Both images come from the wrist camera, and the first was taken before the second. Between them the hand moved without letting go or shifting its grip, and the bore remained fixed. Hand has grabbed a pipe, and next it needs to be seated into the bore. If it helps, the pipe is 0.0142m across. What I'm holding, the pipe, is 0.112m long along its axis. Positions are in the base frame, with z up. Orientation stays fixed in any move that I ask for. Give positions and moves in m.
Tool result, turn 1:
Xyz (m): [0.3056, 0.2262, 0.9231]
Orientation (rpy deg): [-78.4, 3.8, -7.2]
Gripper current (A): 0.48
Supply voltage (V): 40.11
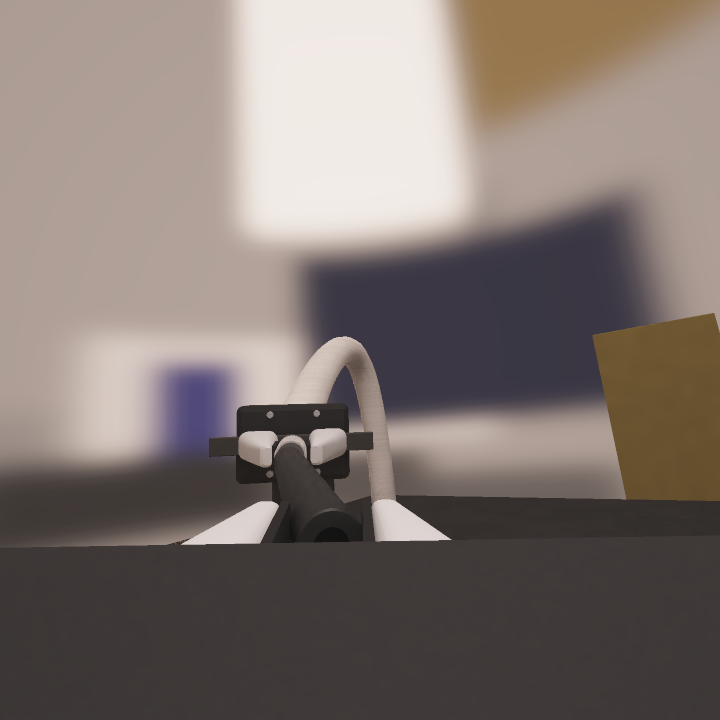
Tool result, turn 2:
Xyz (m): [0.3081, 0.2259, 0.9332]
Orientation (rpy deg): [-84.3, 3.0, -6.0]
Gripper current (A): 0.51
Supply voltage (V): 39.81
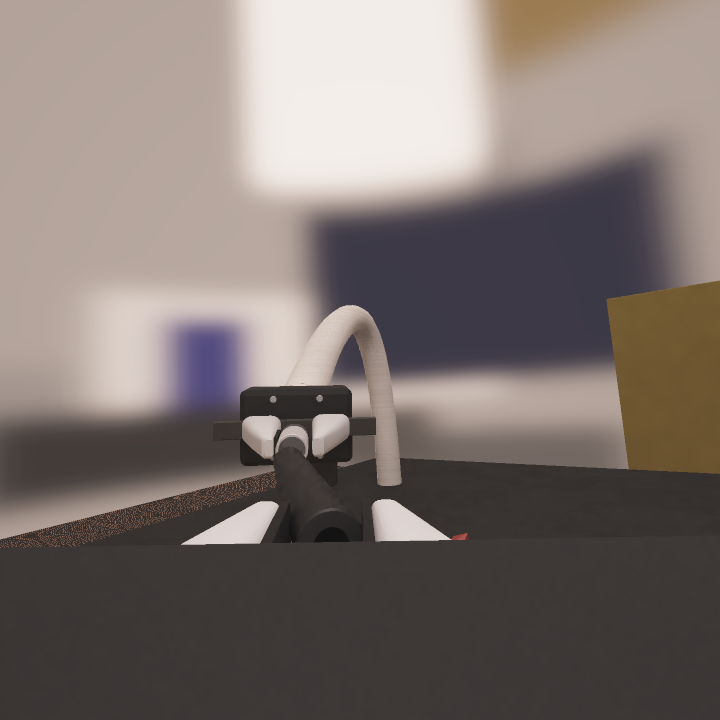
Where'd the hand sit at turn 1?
[0.3056, 0.2262, 0.9231]
